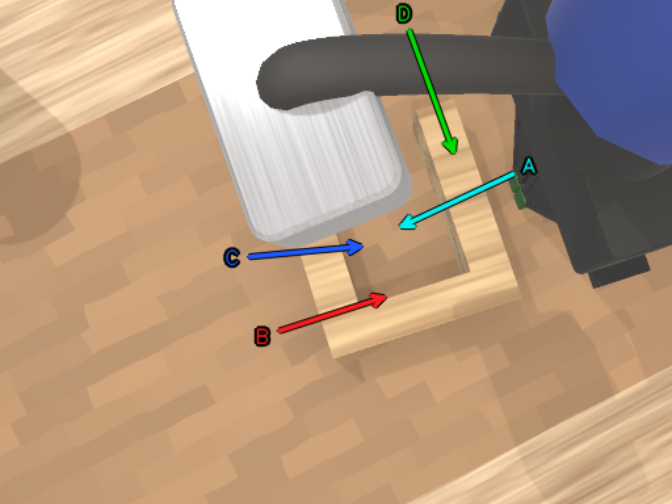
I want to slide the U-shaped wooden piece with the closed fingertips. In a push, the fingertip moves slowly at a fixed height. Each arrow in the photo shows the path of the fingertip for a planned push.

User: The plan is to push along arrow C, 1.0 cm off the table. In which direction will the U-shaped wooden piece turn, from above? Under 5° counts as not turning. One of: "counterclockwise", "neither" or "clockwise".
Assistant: neither
